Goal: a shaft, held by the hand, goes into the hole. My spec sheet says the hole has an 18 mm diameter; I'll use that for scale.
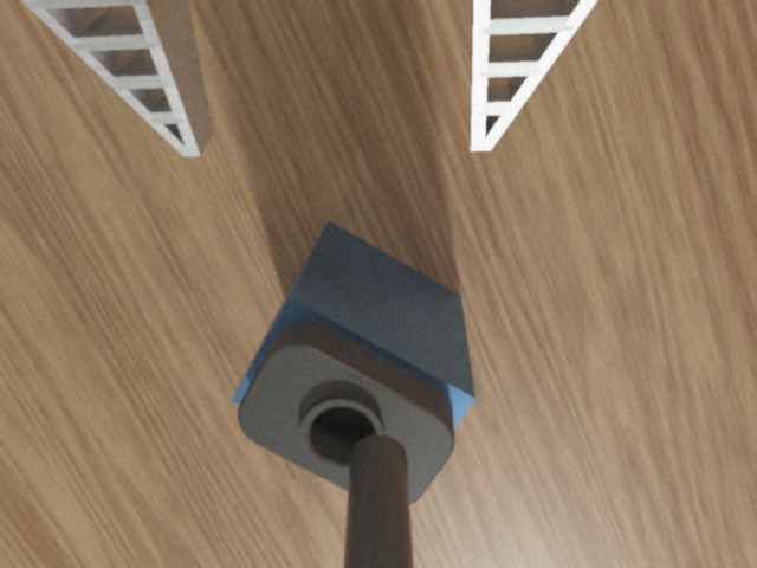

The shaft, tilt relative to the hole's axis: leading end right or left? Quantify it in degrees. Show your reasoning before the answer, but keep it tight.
Leading end at [378, 458]
30 mm back along its center line: [378, 547]
If it were straight, that would be at [369, 540]
The difference has a component of 10.0 px right
At about 4.7 px/mm, that's 10.0 / 4.7 = 2.1 mm
Its tail end leans asin(2.1 / 30) = 4° that way, so its leading end points left
Answer: 4° left
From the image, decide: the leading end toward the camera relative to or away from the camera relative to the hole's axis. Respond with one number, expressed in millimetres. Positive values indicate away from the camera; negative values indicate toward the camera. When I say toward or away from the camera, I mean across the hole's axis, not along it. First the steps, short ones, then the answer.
Leading end at [378, 458], hole at [342, 436]
Gap along the axis ≈ 11.1 mm
Pushed straight in, it lands at [381, 434]
Its miss has a component of 8.7 px toward the camera
Scale that way ≈ 3.19 px/mm
Offset = 8.7 / 3.19 = 2.7 mm
Answer: -2.7
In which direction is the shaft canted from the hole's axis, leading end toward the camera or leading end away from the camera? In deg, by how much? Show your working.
If it were straight, the shaft would be seen about 35° from end-on
It's seen about 38° from end-on
Its tail end leans 38 - 35 = 3° away from the camera, so its leading end points toward the camera
Answer: 3° toward
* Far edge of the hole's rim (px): [338, 464]
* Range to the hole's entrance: 19.0 cm
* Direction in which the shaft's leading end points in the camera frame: [0.00, -0.40, 0.92]
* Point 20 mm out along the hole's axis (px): [332, 482]
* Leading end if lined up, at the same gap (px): [337, 460]
